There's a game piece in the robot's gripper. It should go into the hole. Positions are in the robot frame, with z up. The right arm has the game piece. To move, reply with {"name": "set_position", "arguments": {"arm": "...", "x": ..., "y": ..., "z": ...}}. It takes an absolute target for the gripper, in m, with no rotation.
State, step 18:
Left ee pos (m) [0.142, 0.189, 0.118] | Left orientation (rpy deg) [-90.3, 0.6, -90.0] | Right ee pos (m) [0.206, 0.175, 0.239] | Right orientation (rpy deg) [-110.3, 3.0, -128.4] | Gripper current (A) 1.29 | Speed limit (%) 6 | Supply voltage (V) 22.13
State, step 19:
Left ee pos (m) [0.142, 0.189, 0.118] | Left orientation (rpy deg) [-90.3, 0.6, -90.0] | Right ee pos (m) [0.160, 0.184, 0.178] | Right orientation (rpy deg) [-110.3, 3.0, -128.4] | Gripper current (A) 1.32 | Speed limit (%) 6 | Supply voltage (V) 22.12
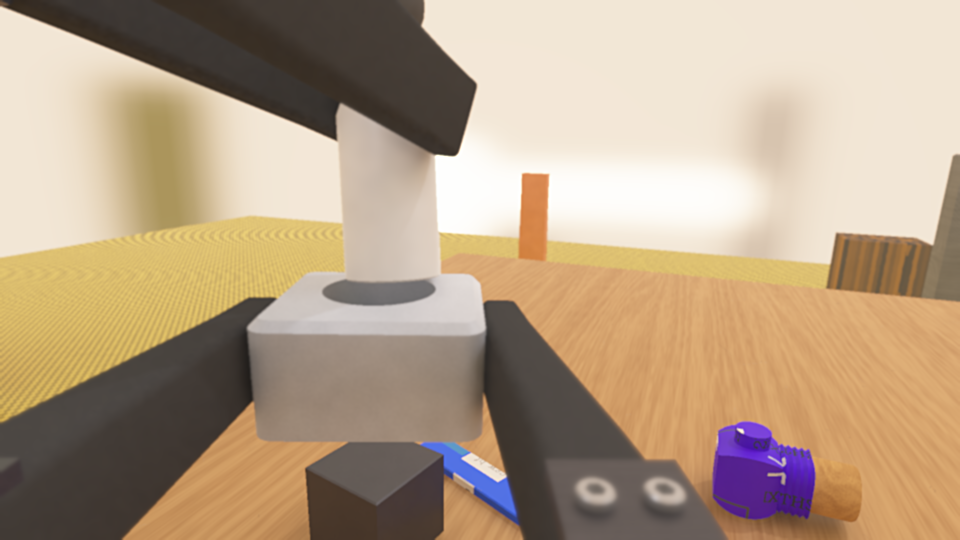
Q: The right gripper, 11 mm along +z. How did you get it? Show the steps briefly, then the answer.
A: Now at [0.160, 0.184, 0.178]
Move by [0.000, 0.000, 0.011]
x: 0.160 + 0.000 = 0.160
y: 0.184 + 0.000 = 0.184
z: 0.178 + 0.011 = 0.189
Final answer: {"name": "set_position", "arguments": {"arm": "right", "x": 0.160, "y": 0.184, "z": 0.189}}
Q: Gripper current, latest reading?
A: 1.32 A
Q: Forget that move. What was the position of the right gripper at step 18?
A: [0.206, 0.175, 0.239]
